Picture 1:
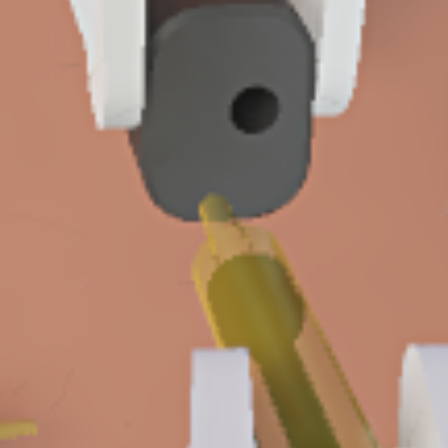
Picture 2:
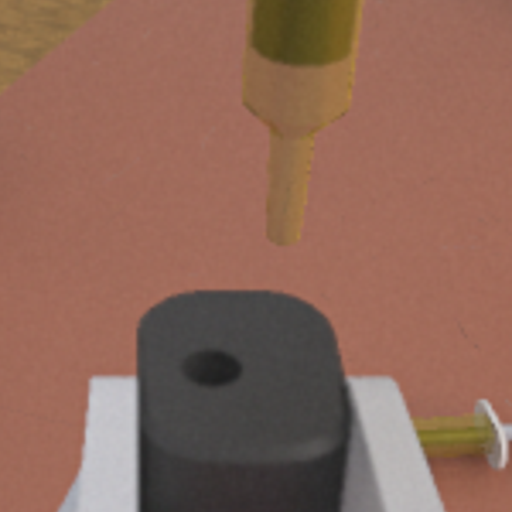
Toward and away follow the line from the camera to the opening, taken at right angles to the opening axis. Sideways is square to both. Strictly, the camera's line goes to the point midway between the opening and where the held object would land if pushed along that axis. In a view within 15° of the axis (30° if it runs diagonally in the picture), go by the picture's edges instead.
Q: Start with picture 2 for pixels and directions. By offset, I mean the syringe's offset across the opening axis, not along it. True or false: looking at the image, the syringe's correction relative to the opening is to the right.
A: False
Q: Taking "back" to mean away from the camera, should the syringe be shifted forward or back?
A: forward
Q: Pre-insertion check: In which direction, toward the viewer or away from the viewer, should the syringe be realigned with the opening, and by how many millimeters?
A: Toward the viewer, 7.6 mm
